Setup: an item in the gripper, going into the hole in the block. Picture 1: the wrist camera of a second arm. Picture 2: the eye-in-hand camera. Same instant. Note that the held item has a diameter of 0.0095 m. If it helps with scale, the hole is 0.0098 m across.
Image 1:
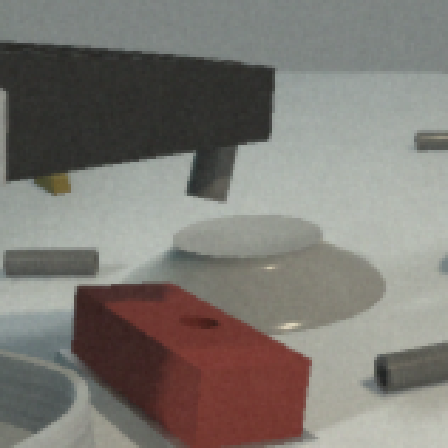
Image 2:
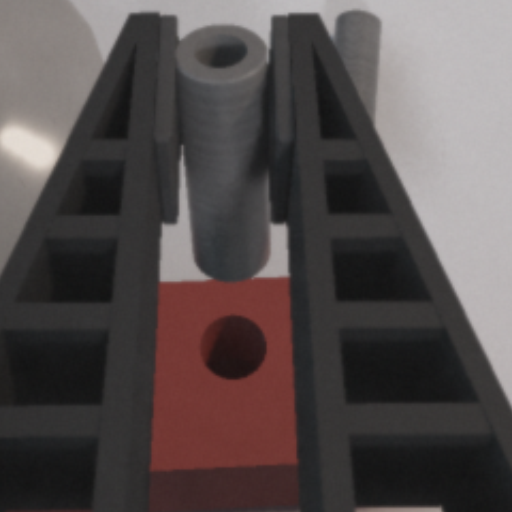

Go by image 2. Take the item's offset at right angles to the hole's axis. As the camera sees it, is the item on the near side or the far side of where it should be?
the near side
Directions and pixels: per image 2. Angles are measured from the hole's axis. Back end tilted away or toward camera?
away
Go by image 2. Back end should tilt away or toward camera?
toward
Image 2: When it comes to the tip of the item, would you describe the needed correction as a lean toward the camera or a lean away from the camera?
Away
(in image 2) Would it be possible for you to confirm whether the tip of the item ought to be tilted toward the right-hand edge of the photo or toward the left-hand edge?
It ought to be tilted toward the left-hand edge.
